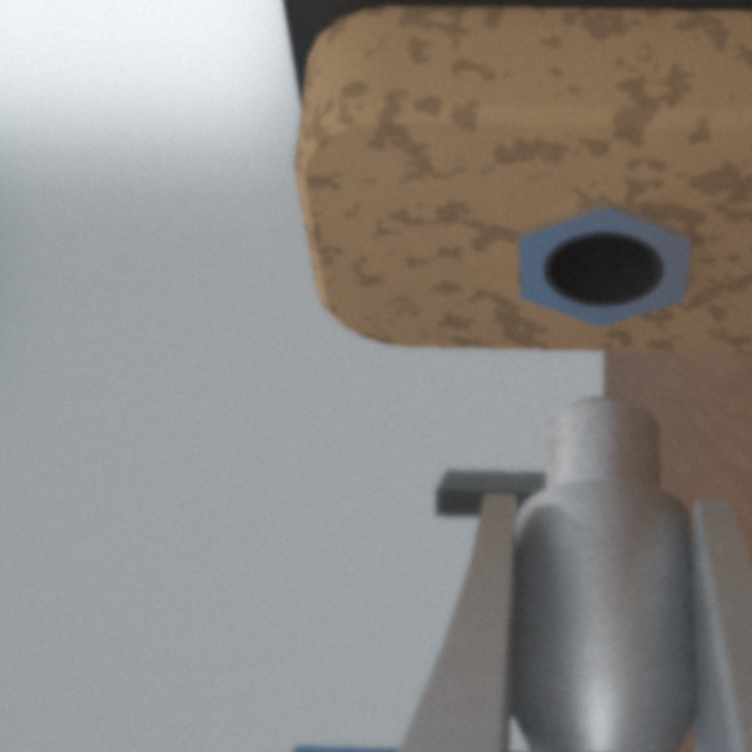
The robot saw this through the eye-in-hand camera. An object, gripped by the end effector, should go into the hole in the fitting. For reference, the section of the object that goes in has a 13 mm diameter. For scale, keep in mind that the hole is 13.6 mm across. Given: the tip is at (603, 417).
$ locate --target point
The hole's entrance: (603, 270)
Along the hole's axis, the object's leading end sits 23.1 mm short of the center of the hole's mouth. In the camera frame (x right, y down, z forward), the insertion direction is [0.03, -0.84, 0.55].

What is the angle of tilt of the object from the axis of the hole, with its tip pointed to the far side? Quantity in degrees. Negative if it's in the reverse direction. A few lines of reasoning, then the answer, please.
Tip at (603, 417)
30 mm back along its center line: (603, 654)
If it were straight, that would be at (603, 654)
The difference has a component of 0.4 px to the far side
At about 3.88 px/mm, that's 0.4 / 3.88 = 0.1 mm
Its rear end leans asin(0.1 / 30) = 0° that way
=> 0
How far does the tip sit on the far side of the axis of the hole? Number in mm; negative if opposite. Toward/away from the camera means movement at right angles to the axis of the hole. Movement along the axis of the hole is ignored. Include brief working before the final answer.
Tip at (603, 417), hole at (603, 270)
Gap along the axis ≈ 23.1 mm
Pushed straight in, it lands at (603, 261)
Its miss has a component of 8.4 px to the near side
Scale that way ≈ 4.96 px/mm
Offset = 8.4 / 4.96 = 1.7 mm
=> -1.7
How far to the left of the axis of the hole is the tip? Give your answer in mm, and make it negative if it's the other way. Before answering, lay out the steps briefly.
Tip at (603, 417), hole at (603, 270)
Gap along the axis ≈ 23.1 mm
Pushed straight in, it lands at (603, 261)
Its miss has a component of 0.3 px left
Scale that way ≈ 7.97 px/mm
Offset = 0.3 / 7.97 = 0.0 mm
=> 0.0
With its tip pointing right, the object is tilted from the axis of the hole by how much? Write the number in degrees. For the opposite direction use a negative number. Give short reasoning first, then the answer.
Tip at (603, 417)
30 mm back along its center line: (603, 654)
If it were straight, that would be at (603, 654)
The difference has a component of 0.0 px right
At about 9.42 px/mm, that's 0.0 / 9.42 = 0.0 mm
Its rear end leans asin(0.0 / 30) = 0° that way
=> 0
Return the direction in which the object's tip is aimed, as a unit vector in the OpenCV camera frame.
[0.03, -0.84, 0.54]
